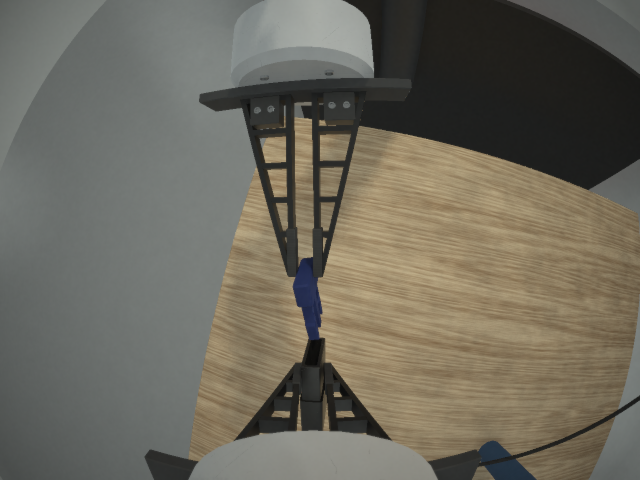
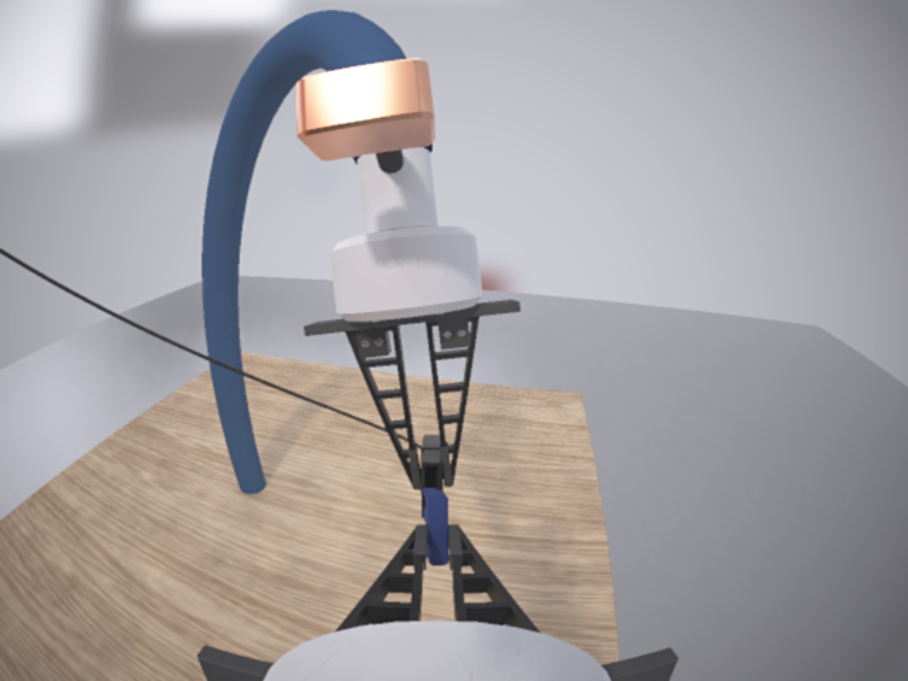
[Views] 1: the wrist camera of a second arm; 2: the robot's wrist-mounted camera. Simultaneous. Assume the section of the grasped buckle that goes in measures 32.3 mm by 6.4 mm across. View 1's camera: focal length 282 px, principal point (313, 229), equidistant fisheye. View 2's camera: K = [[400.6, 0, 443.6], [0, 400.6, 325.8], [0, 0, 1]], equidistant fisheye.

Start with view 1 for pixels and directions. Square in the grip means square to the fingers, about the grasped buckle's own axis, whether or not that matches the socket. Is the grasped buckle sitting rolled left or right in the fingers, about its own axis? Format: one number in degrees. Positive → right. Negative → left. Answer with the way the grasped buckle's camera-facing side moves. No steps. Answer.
1

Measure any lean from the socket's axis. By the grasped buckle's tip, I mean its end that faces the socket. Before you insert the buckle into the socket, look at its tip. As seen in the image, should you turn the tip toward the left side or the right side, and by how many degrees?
The left side, 9 degrees

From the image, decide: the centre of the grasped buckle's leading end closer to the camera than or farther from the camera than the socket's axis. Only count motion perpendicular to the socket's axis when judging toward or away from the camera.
farther

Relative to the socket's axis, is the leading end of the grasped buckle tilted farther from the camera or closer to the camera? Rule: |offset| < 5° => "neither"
farther

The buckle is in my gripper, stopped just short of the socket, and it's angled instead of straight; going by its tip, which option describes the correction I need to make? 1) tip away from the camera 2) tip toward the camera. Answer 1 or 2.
2
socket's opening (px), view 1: (313, 351)
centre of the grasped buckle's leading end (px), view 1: (316, 325)
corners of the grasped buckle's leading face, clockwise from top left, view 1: (313, 312), (322, 311), (319, 339), (308, 340)
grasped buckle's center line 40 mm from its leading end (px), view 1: (304, 271)
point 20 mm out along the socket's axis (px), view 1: (313, 324)
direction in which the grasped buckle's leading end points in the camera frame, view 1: [0.17, 0.93, 0.31]
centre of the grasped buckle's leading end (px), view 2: (429, 512)
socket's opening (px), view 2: (431, 491)
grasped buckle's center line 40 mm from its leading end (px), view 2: (438, 531)
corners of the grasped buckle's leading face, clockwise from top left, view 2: (423, 488), (434, 487), (434, 535), (423, 536)
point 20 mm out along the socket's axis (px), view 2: (430, 504)
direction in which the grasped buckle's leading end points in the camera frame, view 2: [-0.15, 0.22, 0.96]
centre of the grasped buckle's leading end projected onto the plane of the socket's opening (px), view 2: (429, 501)
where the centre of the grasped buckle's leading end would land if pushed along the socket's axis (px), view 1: (316, 346)

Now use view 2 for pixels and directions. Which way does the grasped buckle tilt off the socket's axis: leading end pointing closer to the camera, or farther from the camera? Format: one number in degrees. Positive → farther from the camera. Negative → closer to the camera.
12

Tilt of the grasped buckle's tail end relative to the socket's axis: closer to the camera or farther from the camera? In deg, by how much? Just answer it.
closer, 12°
